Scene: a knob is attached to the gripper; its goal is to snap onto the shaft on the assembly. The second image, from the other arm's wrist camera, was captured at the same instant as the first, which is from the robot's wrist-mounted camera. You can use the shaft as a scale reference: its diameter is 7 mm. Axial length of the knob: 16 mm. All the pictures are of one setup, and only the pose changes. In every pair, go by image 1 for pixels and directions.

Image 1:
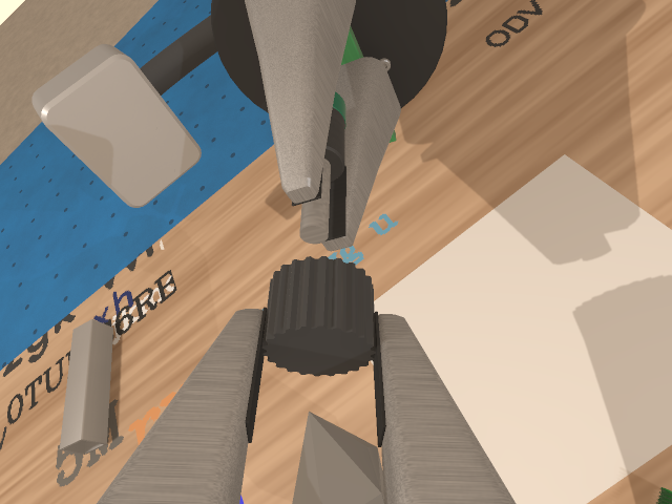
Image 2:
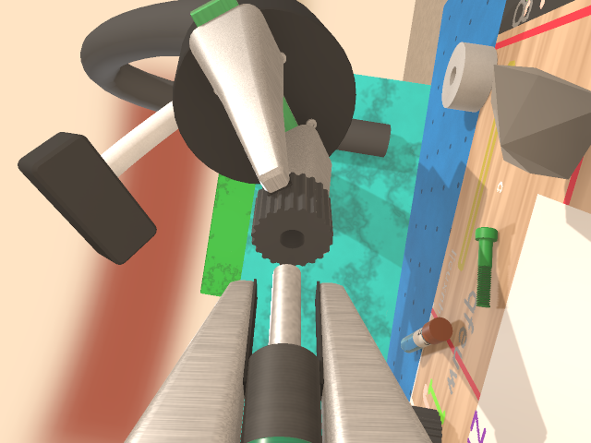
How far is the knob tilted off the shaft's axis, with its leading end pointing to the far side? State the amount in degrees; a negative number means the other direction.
0
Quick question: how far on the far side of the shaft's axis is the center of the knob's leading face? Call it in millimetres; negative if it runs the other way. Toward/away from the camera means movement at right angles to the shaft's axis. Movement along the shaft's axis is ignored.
0
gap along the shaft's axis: 15 mm

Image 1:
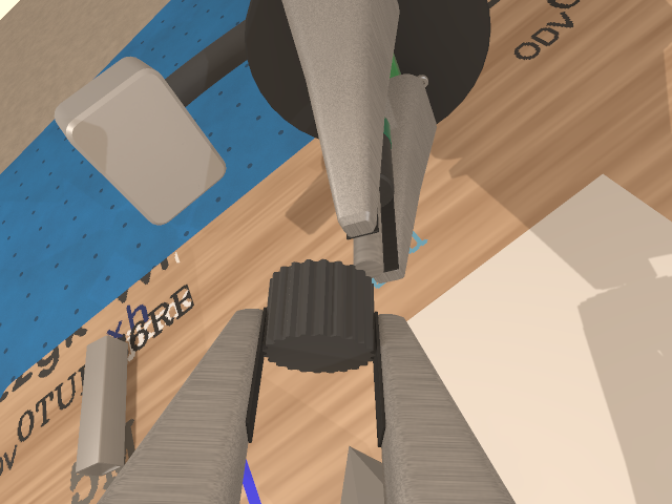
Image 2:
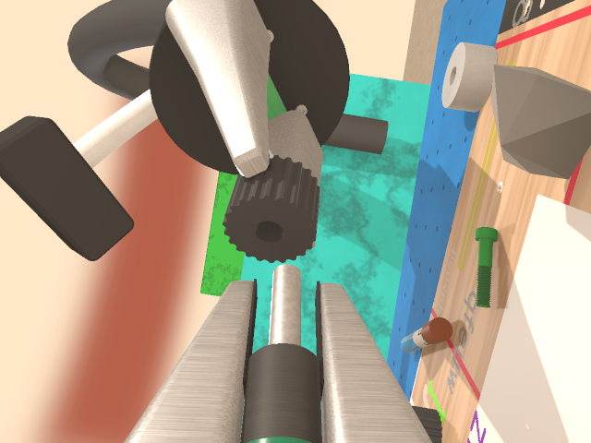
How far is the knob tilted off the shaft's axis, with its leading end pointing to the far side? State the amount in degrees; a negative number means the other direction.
-6
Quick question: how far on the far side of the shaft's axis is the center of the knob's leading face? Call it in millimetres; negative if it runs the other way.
-1
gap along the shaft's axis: 5 mm

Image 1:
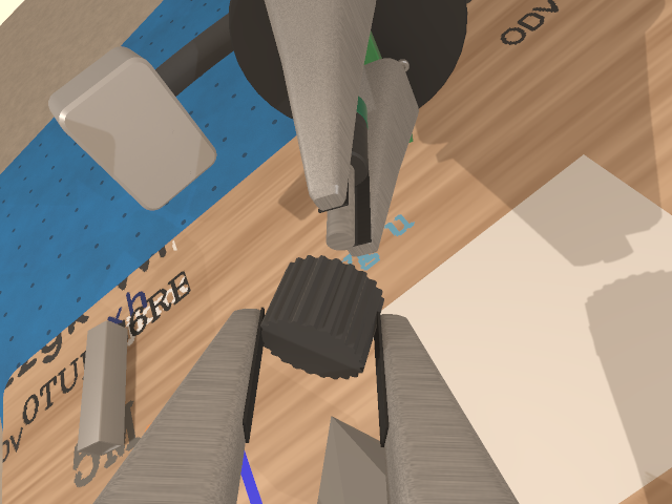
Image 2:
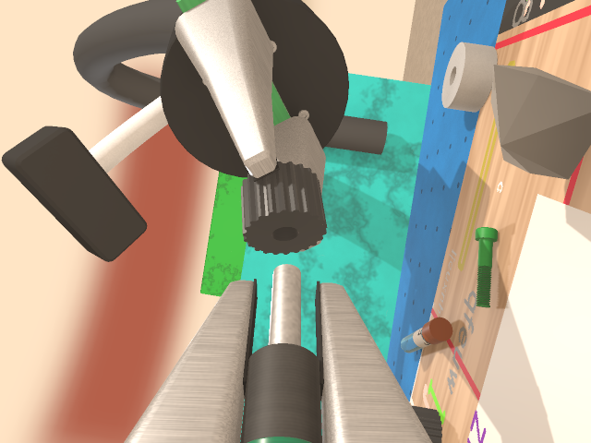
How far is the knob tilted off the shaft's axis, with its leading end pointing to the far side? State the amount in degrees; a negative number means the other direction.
0
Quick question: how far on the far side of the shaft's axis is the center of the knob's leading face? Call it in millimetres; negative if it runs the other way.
0
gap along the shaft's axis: 13 mm

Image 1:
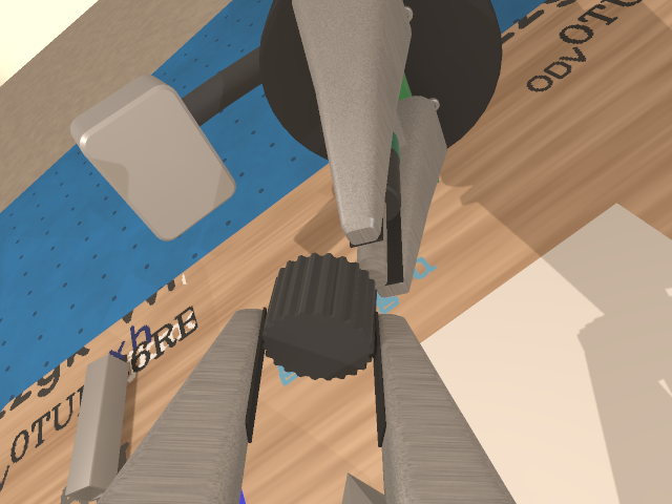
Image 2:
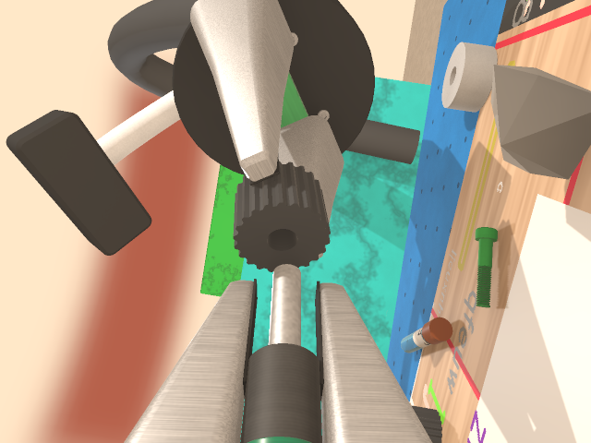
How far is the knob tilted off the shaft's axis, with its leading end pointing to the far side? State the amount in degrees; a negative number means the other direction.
+5
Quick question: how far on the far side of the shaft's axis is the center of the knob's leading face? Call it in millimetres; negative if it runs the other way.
+3
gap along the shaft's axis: 1 mm
